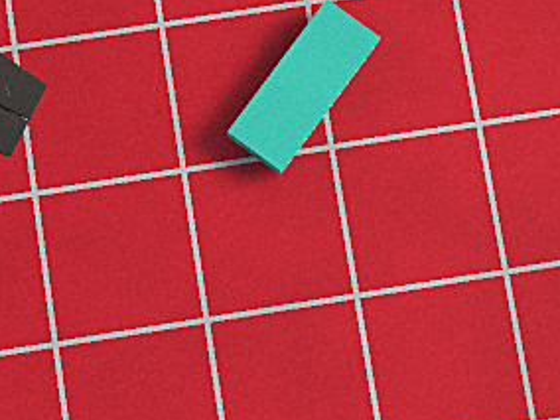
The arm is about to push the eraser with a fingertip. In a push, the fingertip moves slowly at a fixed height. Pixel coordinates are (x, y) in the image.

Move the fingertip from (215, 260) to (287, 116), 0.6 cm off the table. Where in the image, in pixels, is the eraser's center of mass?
(303, 88)

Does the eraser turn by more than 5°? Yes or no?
No
